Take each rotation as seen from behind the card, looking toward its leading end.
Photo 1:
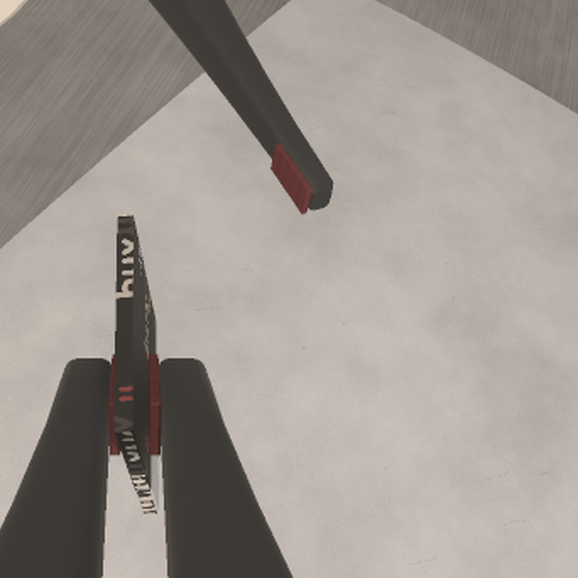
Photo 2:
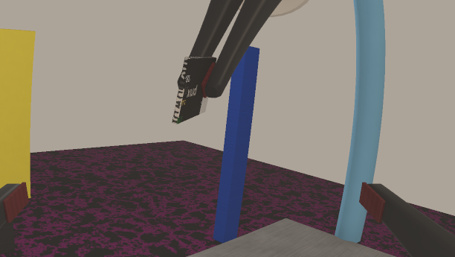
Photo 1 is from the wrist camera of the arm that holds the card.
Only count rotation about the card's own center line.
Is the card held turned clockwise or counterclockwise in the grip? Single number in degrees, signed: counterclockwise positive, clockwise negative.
8
